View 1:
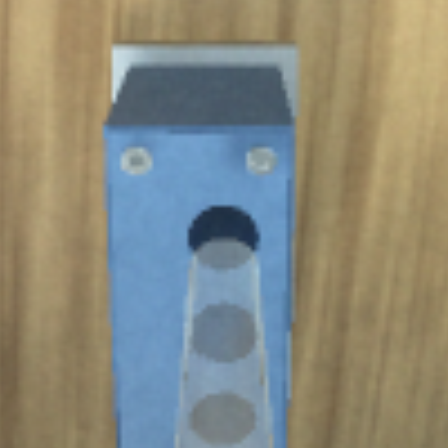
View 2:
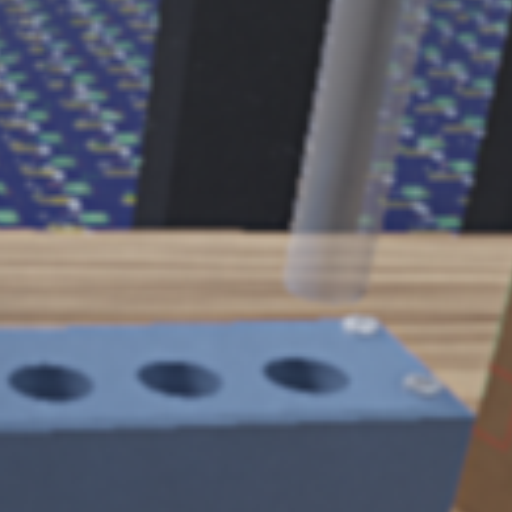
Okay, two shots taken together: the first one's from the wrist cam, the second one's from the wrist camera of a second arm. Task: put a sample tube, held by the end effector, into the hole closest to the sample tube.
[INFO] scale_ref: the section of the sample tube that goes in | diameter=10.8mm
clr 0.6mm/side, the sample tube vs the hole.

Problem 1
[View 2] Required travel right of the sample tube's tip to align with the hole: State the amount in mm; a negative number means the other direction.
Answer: -0.2
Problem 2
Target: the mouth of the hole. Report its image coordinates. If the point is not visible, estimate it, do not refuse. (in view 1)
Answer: (223, 238)
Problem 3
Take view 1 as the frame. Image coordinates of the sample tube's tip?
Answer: (224, 267)
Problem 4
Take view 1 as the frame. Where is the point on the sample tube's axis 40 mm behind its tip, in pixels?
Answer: (224, 401)
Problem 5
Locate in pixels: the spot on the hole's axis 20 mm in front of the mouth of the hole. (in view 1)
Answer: (223, 288)
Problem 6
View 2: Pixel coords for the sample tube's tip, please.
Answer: (323, 290)
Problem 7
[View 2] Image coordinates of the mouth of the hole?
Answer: (306, 375)
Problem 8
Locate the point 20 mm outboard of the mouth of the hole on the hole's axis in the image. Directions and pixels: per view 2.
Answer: (332, 238)
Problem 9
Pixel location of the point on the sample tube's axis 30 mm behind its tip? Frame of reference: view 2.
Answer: (367, 66)
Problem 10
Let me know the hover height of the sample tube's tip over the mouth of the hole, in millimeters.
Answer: 12.7 mm
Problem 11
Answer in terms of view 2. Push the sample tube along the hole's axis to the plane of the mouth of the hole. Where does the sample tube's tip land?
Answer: (307, 375)
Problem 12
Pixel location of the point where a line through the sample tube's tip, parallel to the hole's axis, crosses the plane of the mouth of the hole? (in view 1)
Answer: (224, 237)
